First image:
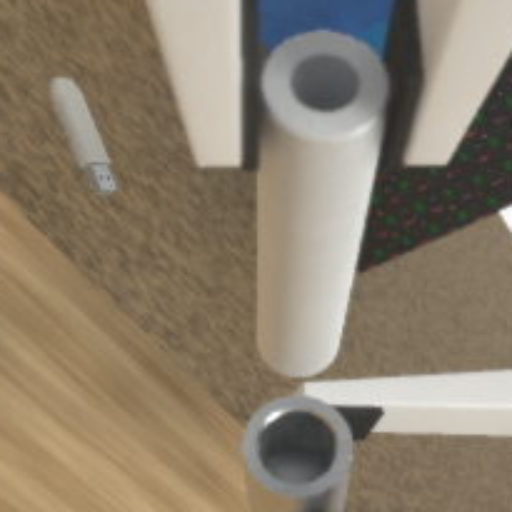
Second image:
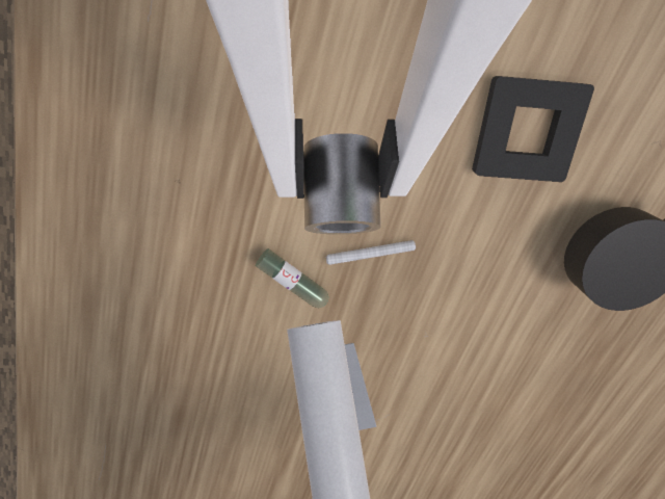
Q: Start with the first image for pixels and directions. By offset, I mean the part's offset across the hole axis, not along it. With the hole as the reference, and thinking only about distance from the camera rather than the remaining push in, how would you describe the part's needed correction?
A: Closer to the camera
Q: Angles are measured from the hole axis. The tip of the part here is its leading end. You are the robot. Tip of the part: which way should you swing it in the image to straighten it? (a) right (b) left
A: a
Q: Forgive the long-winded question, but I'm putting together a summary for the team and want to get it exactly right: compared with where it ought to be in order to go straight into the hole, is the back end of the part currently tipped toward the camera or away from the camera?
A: Toward
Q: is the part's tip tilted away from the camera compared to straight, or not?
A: yes
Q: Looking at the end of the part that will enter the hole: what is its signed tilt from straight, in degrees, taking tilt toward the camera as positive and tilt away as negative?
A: -8°
